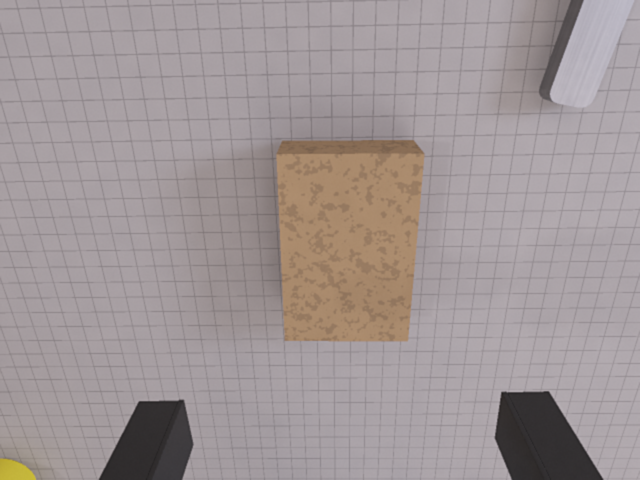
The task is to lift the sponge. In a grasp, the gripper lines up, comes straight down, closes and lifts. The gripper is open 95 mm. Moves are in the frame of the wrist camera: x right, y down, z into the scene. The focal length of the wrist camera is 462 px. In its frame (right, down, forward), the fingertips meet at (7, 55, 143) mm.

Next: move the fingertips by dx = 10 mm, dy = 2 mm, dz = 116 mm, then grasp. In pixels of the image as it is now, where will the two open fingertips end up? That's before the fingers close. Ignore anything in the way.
(265, 344) and (435, 339)

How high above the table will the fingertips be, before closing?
17 mm

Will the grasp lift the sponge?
No

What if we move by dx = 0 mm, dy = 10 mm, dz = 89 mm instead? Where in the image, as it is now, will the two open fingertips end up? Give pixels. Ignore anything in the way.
(239, 371) and (428, 366)

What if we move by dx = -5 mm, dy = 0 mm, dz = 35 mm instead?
(201, 386) and (448, 380)
